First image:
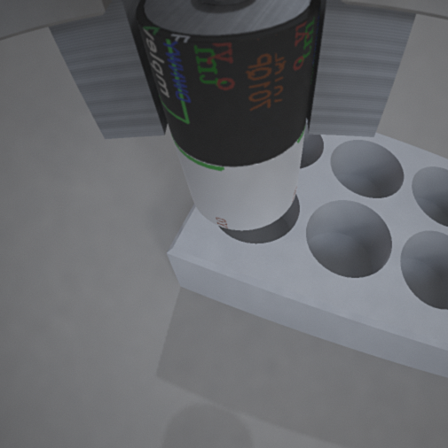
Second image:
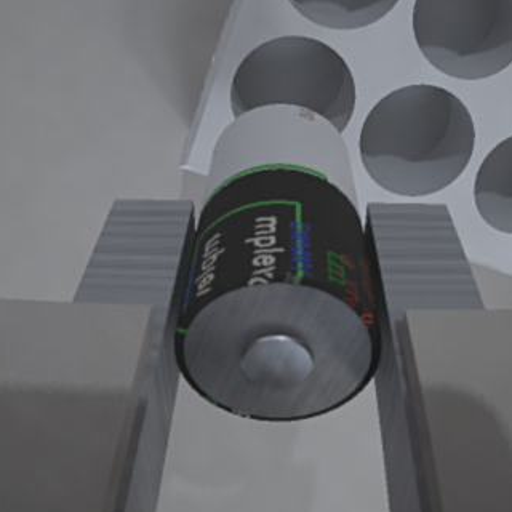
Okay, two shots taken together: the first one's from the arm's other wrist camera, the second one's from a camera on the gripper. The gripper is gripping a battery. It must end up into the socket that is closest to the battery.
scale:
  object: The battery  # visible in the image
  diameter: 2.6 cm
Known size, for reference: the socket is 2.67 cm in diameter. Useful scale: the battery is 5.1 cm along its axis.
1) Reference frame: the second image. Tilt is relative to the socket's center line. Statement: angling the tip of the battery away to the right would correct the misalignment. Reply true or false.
false

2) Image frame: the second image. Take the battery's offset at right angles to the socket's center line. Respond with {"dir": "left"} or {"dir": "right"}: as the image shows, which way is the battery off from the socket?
{"dir": "left"}

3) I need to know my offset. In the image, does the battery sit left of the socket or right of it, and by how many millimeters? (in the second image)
Left of it, 4.5 mm

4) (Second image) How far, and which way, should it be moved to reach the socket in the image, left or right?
4.5 mm right

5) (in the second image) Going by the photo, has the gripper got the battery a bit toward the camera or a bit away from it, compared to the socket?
A bit away from the camera, 7.2 mm.

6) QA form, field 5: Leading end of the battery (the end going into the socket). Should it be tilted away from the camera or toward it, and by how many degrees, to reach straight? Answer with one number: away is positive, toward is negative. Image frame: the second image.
4.8°

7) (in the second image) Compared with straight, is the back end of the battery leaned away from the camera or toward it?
Away from the camera
